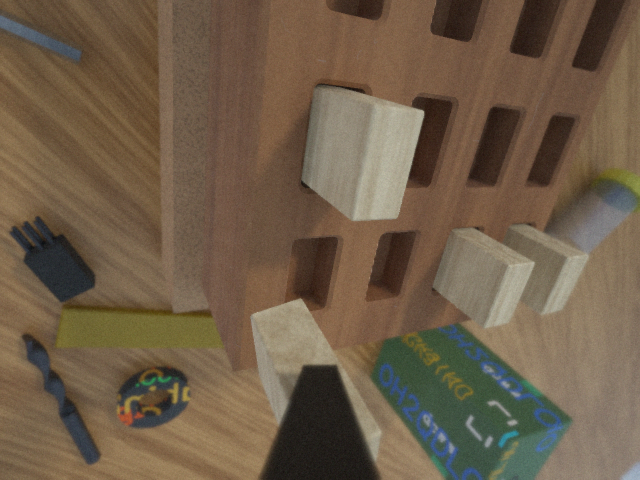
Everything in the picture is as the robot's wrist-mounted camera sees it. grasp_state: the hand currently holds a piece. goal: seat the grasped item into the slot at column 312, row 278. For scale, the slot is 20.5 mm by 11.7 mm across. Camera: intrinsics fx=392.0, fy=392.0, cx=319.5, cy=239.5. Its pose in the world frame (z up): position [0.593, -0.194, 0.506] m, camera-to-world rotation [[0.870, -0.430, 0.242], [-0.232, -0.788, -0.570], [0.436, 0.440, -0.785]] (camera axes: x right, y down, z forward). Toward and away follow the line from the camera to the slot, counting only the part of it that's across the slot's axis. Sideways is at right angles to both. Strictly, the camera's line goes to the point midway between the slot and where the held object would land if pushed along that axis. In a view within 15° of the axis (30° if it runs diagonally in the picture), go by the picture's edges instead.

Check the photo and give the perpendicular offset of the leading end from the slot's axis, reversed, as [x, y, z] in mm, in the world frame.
[13.4, -1.8, 0.0]

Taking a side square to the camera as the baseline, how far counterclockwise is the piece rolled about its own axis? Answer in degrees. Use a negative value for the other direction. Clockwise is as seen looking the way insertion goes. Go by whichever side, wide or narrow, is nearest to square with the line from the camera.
-13

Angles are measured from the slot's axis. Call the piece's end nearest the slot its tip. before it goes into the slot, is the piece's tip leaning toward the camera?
yes

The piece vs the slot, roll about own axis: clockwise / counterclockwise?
counterclockwise

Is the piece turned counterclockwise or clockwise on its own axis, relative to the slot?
counterclockwise

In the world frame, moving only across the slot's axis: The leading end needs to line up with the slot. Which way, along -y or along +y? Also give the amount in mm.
-y, 2 mm

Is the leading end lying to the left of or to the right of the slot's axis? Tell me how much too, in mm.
left, 13 mm

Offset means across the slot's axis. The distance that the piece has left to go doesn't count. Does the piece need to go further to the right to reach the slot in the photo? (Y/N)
Y

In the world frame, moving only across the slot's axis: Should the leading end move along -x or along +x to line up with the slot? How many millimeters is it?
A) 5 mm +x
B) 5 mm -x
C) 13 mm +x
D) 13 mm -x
C

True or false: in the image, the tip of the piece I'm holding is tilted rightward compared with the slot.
True

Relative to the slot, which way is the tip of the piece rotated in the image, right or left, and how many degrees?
Right, 3 degrees
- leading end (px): (279, 338)
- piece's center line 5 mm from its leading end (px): (288, 357)
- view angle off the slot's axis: 42 degrees
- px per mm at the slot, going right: 4.2
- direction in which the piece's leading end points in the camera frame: [-0.42, -0.54, 0.73]
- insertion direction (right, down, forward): [-0.44, -0.44, 0.79]
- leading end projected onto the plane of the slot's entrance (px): (257, 300)
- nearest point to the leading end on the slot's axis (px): (339, 312)
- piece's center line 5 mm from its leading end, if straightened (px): (288, 355)
